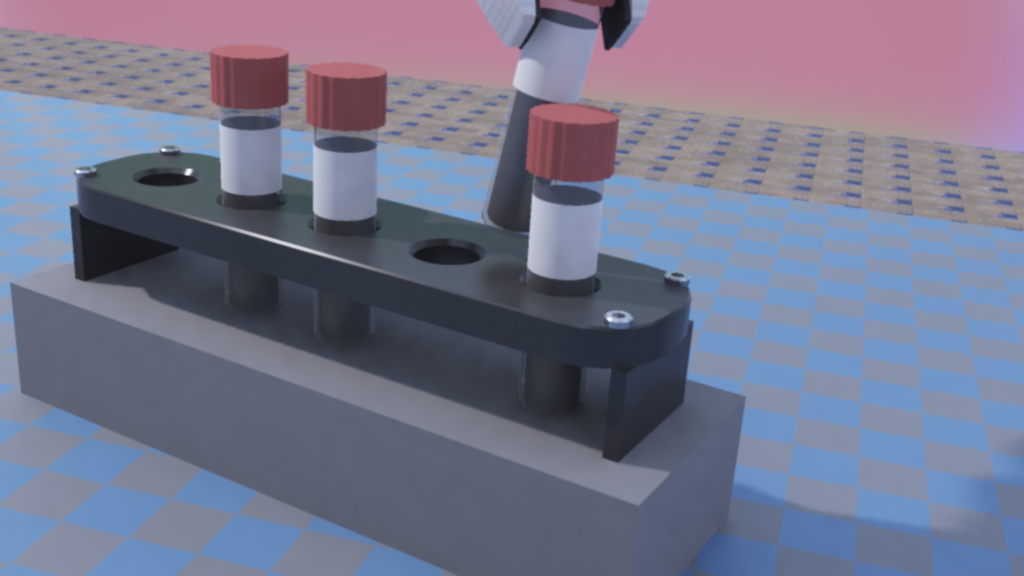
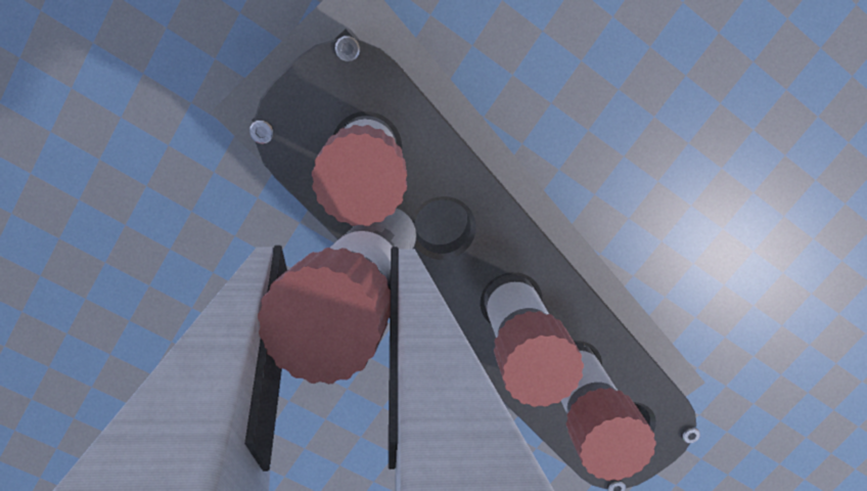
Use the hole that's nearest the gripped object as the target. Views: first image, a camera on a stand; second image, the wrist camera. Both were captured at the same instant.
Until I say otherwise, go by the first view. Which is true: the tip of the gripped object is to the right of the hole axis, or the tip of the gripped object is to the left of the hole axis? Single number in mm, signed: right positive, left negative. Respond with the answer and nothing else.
12.0
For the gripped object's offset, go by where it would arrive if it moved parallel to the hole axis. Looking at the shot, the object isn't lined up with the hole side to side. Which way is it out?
Right
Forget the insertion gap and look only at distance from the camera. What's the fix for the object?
Move it toward the camera.
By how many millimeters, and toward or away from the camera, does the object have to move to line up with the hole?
3.0 mm toward the camera.
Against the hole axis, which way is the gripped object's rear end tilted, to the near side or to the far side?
near side
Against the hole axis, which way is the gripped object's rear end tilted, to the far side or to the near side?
near side
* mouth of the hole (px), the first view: x=447, y=251
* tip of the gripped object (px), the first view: x=511, y=225
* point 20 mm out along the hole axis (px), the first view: x=451, y=149
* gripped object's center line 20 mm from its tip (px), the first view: x=536, y=128
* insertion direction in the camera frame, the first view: [-0.06, 0.93, 0.36]
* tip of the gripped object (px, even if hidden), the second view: x=388, y=234
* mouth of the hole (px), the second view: x=443, y=228
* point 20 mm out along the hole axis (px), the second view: x=451, y=260
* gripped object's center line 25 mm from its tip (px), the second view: x=365, y=263
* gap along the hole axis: 4.9 mm
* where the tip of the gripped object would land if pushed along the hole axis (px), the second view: x=388, y=227
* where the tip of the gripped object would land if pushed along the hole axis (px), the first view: x=509, y=249
